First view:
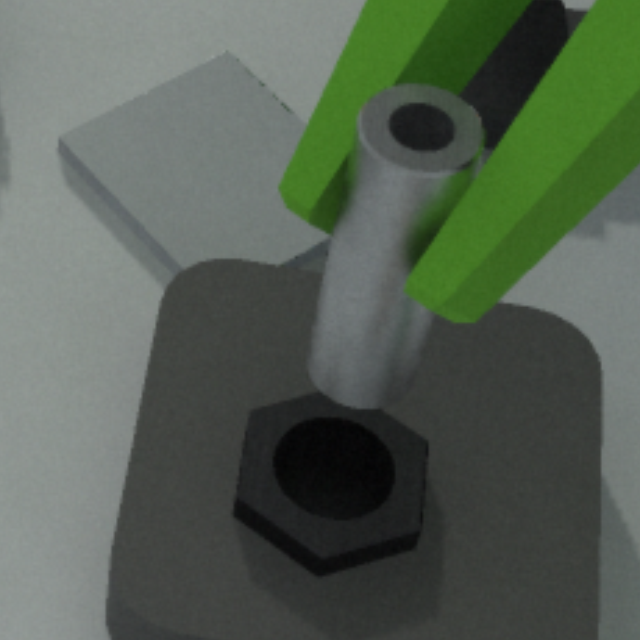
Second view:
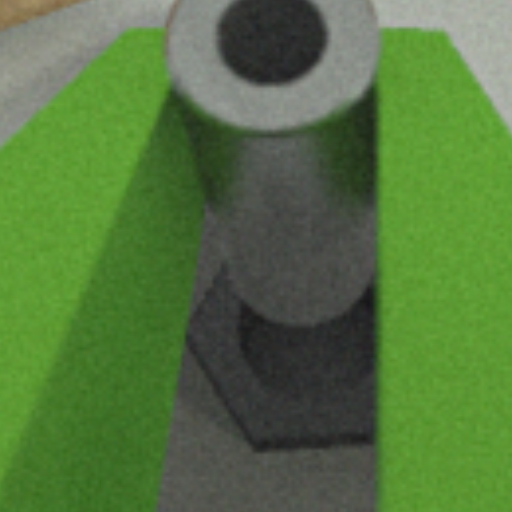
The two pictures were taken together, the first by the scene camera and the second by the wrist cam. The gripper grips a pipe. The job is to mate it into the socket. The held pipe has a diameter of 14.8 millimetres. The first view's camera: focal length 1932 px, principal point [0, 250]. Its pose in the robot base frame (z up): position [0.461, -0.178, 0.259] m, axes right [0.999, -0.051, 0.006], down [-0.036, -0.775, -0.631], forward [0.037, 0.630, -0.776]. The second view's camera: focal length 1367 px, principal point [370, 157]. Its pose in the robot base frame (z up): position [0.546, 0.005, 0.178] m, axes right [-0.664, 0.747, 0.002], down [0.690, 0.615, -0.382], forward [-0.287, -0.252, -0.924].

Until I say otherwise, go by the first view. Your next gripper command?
It's lined up and straight, so slide it straight in.

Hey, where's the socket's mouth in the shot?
[334, 467]

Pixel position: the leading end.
[361, 363]

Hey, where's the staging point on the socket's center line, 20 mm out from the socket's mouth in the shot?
[354, 388]

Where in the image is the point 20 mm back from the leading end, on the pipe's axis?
[384, 271]

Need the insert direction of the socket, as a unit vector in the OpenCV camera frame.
[-0.01, 0.63, 0.78]

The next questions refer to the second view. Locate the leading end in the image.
[301, 253]

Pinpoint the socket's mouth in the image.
[312, 325]

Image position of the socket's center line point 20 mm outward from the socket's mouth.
[305, 274]

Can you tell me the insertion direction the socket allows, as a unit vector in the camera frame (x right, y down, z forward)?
[0.00, 0.38, 0.92]

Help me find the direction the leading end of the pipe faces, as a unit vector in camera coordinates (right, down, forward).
[0.00, 0.38, 0.92]

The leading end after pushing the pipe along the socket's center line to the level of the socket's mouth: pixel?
[311, 323]

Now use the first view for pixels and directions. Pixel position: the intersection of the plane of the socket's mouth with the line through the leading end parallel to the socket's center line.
[333, 469]

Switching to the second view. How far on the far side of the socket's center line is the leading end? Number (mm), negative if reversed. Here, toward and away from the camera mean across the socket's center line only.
0
